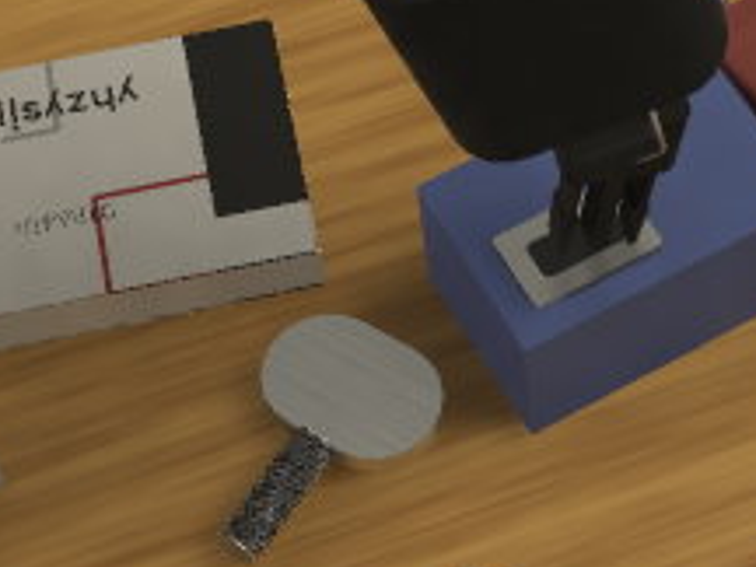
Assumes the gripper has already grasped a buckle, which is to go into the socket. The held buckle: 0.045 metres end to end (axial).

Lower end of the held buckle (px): (592,233)
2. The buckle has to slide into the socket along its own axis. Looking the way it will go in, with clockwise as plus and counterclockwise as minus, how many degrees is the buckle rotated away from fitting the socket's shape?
+14.9°
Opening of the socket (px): (577,241)
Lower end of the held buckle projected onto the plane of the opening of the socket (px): (592,242)
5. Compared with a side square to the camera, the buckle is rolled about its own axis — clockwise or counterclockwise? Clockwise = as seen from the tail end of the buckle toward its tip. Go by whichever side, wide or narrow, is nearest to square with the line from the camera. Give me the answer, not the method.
Counterclockwise
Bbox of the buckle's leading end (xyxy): [547, 211, 636, 256]
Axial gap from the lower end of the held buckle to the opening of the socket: 3.2 mm
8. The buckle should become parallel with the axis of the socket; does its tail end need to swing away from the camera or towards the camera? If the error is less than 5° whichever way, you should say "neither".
neither
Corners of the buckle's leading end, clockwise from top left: (547,224), (626,211), (636,243), (557,256)
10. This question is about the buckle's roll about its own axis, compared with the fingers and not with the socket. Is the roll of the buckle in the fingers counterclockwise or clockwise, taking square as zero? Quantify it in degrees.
0.0°
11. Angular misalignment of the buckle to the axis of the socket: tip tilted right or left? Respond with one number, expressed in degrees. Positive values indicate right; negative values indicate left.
-9.4
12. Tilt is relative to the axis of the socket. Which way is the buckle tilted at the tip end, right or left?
Left
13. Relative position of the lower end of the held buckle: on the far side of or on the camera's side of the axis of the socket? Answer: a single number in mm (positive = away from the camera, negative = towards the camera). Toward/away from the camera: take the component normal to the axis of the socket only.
-0.5
